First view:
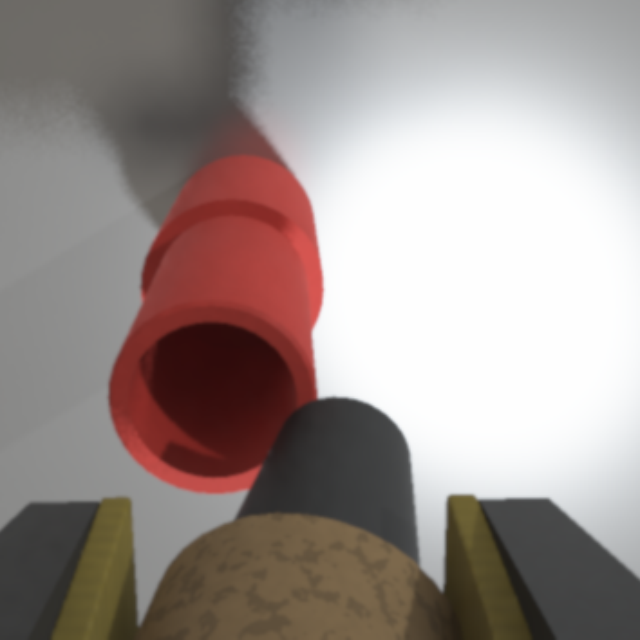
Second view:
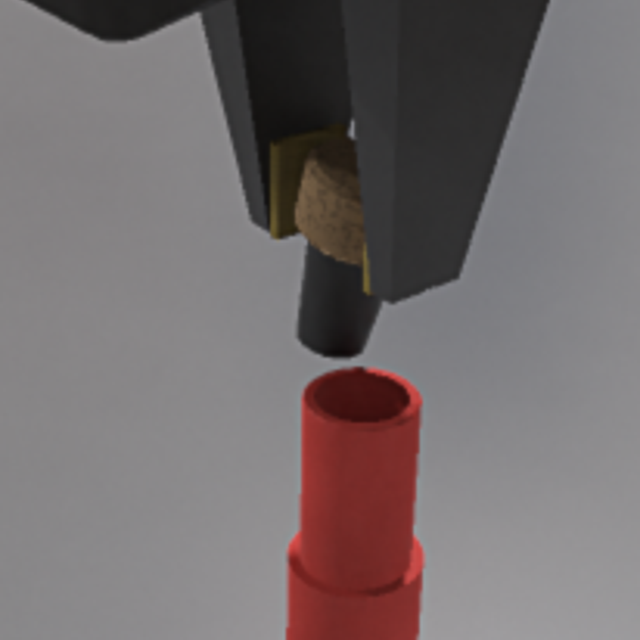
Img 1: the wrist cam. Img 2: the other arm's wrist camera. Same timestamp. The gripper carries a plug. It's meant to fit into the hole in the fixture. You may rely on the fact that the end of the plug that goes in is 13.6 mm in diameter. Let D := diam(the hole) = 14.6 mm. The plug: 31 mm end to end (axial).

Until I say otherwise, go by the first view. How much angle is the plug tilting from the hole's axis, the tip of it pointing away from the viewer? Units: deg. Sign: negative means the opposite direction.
-5
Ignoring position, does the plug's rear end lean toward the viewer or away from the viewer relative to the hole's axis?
Away
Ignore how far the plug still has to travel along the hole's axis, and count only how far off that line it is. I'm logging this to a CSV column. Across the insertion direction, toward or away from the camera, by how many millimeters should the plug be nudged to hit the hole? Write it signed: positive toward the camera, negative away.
3
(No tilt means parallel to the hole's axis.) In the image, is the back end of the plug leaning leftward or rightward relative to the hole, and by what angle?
Leftward, 10°
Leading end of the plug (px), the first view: [342, 456]
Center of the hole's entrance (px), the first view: [212, 401]
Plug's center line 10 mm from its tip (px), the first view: [326, 536]
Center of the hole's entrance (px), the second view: [362, 396]
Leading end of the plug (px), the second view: [331, 337]
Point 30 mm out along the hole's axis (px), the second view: [369, 218]
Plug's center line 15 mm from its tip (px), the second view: [351, 257]
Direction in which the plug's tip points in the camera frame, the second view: [-0.30, 0.76, 0.58]
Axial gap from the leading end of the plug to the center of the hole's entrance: 4 mm
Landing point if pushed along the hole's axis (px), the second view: [330, 361]
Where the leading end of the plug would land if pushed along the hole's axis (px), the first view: [339, 430]
